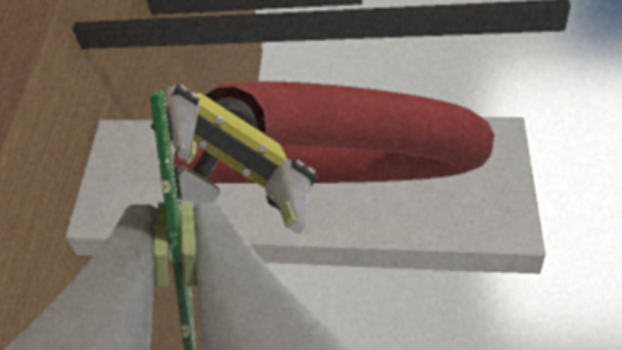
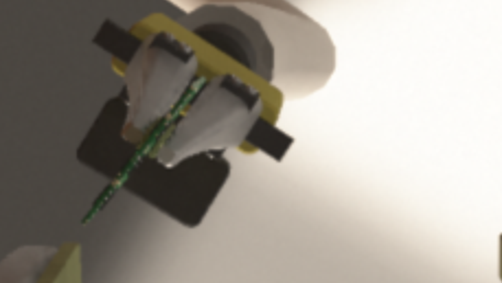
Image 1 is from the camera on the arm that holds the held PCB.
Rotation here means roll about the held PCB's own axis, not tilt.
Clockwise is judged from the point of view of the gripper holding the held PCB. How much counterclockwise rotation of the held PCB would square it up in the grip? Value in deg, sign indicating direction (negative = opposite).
-6
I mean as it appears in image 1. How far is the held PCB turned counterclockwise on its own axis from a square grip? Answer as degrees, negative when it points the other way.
6
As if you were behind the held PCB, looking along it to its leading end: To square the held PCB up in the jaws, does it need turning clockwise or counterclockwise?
Clockwise
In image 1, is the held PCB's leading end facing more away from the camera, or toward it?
Away
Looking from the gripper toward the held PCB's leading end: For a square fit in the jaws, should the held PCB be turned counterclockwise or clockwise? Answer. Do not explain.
Clockwise
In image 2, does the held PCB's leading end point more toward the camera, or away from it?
Toward
